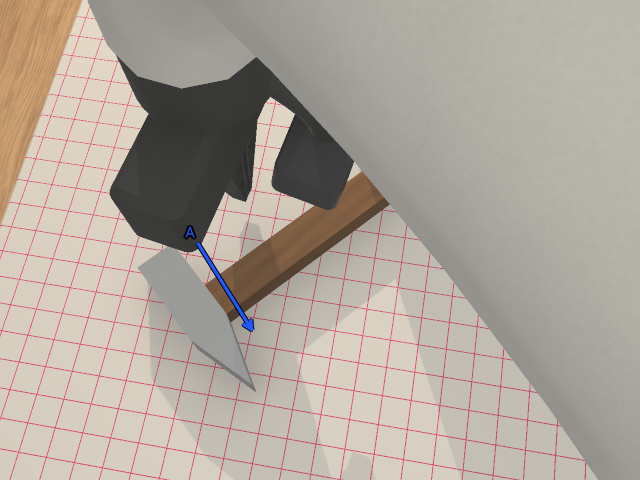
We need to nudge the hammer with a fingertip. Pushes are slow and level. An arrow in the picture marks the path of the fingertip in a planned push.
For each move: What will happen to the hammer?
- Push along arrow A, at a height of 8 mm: It slides, and turns clockwise by about 25° (seen from above).
